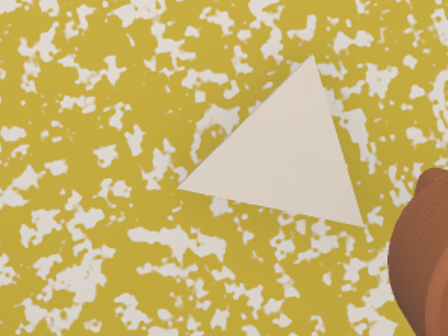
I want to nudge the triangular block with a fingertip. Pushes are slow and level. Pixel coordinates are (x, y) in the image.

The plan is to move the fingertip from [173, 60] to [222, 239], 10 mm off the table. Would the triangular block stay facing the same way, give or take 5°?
No.
